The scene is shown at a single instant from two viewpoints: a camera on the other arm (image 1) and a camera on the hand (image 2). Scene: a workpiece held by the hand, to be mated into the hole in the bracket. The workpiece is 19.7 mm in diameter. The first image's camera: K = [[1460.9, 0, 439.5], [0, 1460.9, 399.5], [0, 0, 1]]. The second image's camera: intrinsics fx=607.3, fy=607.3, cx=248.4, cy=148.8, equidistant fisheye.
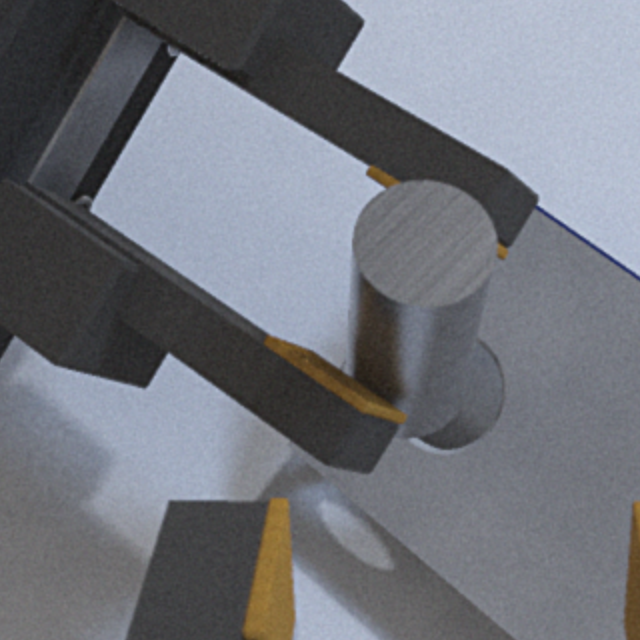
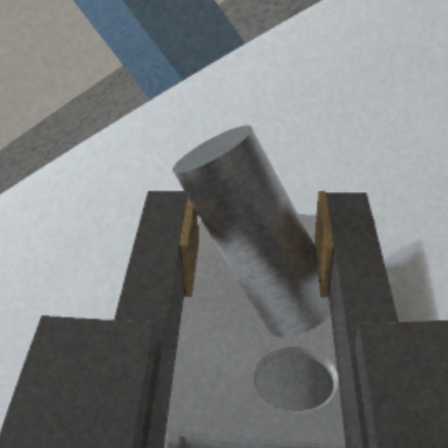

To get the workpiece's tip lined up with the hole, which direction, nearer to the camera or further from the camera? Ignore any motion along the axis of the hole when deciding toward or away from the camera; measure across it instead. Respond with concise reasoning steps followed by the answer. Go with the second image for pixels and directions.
The second image: leading end at (303, 309), hole at (296, 378)
The first image: leading end at (404, 383), hole at (446, 392)
Let g be the gap along the axis, d the offset away from the second image's camera, and s the offset to the right in the second image
s ≈ -0.6 mm
In the second image it looks 16.7 mm out along the axis: 0.62 g + 0.78 d = 16.7
In the first image it looks 7.0 mm out along the axis: 0.4 g - 0.84 d + 0.37 s = 7.0
Solving: g = 23.6 mm, d = 2.6 mm
Answer: nearer

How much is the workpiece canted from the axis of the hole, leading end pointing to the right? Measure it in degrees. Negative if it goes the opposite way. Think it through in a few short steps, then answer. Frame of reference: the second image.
Leading end at (303, 309)
30 mm back along its center line: (245, 208)
If it were straight, that would be at (315, 210)
The difference has a component of 70.9 px to the left
At about 4.58 px/mm, that's 70.9 / 4.58 = 15.5 mm
Its back end leans asin(15.5 / 30) = 31° that way, so its leading end points to the right
Answer: 31

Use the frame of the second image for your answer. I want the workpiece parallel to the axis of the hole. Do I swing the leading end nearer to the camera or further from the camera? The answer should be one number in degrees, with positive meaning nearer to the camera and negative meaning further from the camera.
-9
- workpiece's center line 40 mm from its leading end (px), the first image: (422, 263)
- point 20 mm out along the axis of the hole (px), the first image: (400, 378)
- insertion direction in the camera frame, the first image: [0.39, 0.11, 0.92]
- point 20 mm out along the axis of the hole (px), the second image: (303, 327)
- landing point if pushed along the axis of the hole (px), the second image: (295, 370)
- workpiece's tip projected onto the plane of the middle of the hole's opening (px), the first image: (458, 398)
